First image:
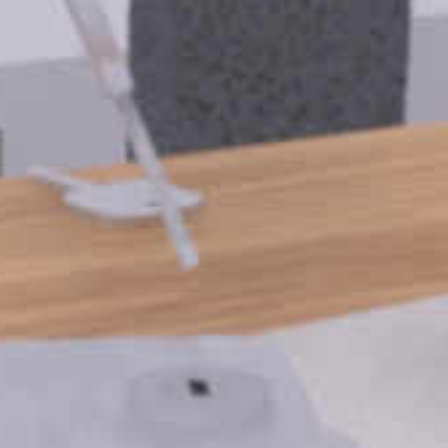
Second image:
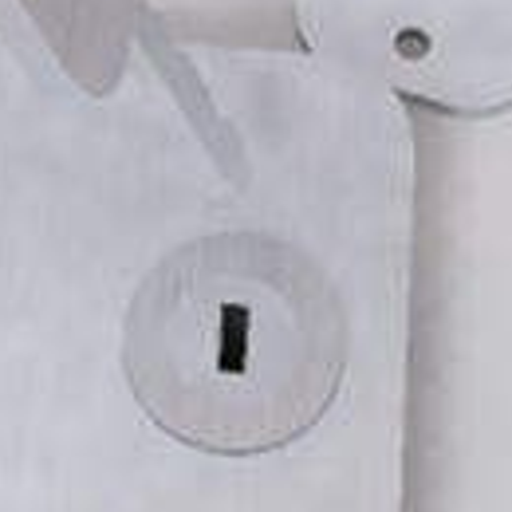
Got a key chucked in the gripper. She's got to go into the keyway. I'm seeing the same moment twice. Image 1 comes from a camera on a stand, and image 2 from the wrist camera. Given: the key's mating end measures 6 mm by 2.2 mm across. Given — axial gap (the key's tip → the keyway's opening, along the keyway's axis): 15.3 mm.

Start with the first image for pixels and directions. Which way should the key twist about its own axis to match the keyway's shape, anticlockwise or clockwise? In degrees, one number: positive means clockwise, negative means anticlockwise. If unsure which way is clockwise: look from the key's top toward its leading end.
0
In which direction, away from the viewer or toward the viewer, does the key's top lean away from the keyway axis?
Away
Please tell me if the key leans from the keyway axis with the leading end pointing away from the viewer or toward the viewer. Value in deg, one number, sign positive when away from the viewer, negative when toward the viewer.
-11
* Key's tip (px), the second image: [238, 185]
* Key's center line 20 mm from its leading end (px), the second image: [150, 46]
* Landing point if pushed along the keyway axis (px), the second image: [237, 243]
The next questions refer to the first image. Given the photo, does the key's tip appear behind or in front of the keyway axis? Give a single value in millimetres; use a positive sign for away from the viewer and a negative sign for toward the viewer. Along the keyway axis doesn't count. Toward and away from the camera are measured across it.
8.9
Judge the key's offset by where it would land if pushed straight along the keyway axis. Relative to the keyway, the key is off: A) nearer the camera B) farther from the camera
B
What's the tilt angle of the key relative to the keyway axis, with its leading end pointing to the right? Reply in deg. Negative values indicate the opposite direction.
24
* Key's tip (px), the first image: [191, 265]
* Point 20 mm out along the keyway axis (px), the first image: [202, 251]
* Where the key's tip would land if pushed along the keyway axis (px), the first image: [189, 366]
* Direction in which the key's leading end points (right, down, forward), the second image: [0.41, 0.63, 0.66]
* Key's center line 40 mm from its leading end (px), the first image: [82, 4]
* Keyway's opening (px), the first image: [198, 387]
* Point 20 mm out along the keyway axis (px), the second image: [234, 268]
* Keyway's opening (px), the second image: [233, 338]
